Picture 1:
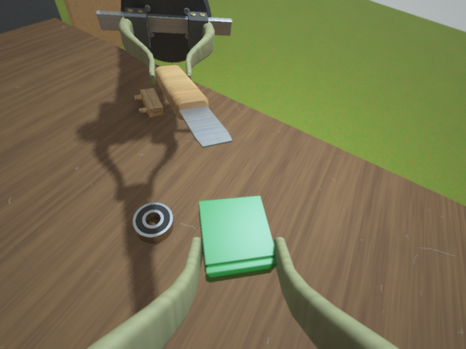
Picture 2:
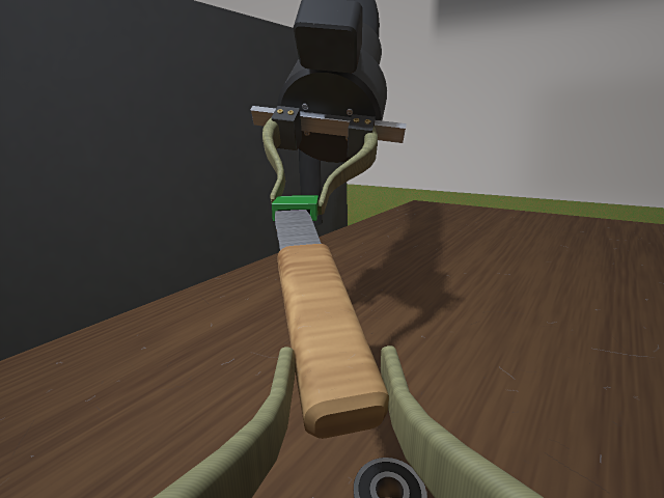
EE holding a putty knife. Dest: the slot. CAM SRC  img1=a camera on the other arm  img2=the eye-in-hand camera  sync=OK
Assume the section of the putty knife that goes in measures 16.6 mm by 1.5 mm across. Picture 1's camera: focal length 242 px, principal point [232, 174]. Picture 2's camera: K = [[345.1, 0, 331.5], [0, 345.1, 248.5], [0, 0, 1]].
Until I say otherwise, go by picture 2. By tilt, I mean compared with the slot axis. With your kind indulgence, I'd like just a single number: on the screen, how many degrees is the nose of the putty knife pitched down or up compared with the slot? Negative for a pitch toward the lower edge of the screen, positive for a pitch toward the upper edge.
+15.0°
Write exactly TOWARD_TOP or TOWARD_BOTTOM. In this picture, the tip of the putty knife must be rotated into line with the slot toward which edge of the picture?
TOWARD_BOTTOM
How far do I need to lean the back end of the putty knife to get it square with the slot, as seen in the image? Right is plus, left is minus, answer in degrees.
-12.3°
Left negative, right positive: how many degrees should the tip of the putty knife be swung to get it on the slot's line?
12.3°
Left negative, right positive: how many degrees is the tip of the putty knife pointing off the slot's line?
-12.3°
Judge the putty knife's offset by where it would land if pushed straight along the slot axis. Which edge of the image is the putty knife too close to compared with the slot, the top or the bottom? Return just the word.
top
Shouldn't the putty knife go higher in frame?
No
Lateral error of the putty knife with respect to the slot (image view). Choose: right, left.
Right
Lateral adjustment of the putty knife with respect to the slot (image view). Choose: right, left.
Left
